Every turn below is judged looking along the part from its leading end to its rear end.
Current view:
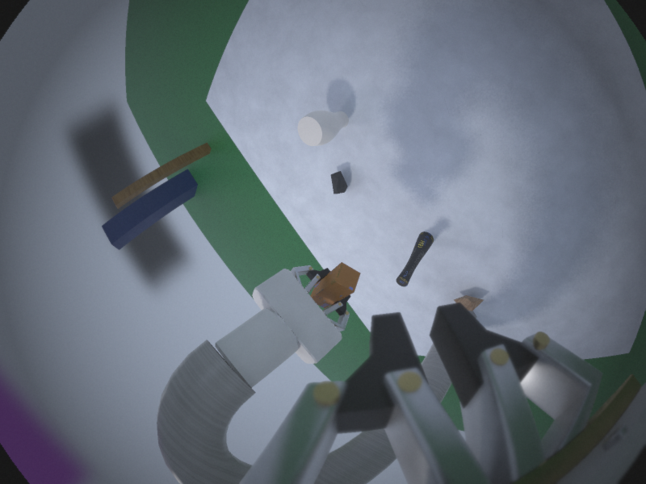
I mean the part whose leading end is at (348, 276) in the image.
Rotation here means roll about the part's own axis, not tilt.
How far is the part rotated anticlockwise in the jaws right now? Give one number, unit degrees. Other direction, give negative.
24.9
